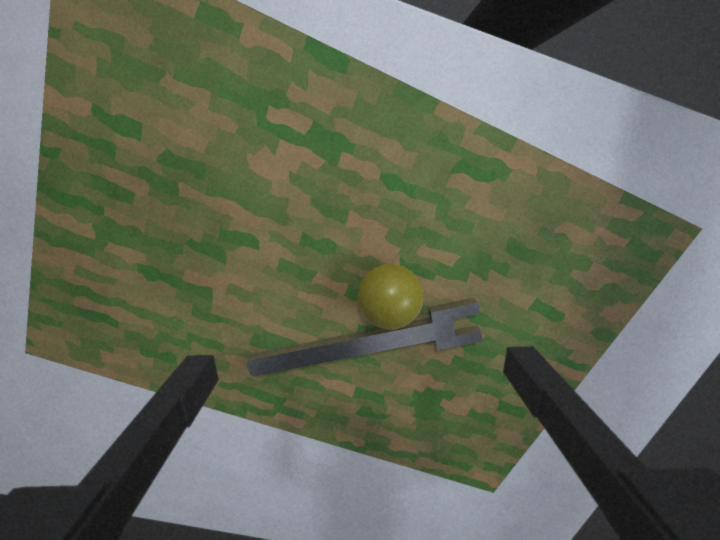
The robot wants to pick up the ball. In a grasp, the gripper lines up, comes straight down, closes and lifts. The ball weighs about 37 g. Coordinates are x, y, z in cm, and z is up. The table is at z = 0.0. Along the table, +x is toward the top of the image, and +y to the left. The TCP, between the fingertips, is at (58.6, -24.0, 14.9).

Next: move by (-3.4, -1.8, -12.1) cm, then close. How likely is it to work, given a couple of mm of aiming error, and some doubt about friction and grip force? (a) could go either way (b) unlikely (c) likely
c
